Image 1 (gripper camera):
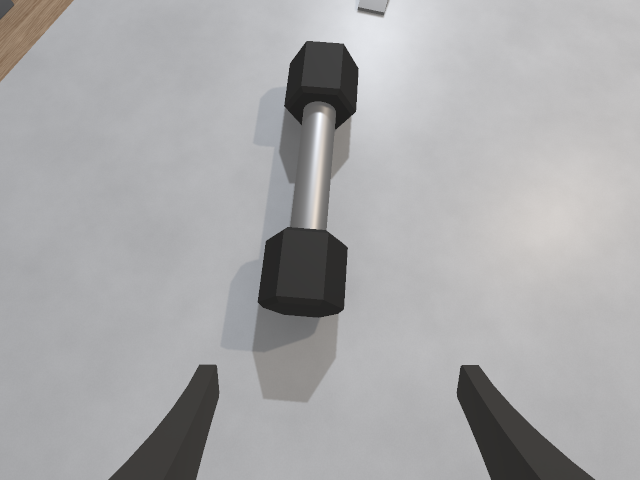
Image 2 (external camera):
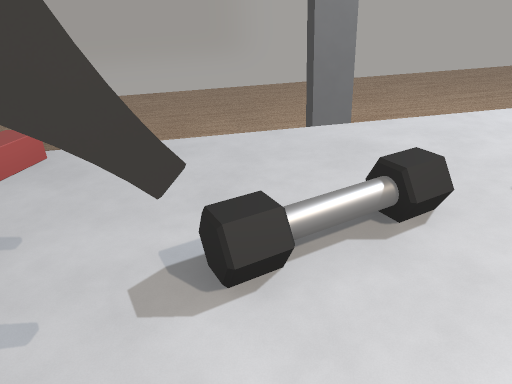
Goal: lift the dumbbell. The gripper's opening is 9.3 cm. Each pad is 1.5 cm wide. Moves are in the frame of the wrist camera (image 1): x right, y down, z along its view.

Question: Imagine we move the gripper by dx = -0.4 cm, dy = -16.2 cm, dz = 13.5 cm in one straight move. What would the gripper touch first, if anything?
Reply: Nothing

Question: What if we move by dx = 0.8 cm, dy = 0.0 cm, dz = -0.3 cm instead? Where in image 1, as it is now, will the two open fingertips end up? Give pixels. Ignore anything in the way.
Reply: (237, 382) and (482, 382)

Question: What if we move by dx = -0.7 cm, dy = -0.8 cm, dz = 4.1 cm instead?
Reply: (225, 332) and (416, 333)

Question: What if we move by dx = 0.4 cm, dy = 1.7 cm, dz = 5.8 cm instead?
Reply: (253, 374) and (428, 374)

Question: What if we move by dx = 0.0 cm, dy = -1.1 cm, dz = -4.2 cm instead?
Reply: (181, 389) and (507, 389)

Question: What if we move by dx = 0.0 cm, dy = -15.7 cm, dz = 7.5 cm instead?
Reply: (251, 58) and (414, 60)

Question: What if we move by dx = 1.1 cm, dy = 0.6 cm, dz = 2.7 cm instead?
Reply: (258, 371) and (463, 371)

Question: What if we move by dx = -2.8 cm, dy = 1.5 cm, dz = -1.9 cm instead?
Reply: (120, 444) and (394, 443)

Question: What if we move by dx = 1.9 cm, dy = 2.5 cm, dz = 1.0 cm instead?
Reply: (271, 432) and (497, 431)
